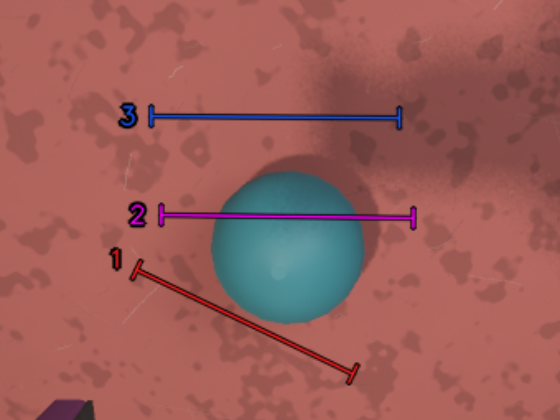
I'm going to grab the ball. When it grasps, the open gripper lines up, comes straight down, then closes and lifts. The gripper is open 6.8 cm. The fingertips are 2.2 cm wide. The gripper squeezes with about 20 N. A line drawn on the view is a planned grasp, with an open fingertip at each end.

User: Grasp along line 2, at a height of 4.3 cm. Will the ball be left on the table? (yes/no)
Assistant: yes
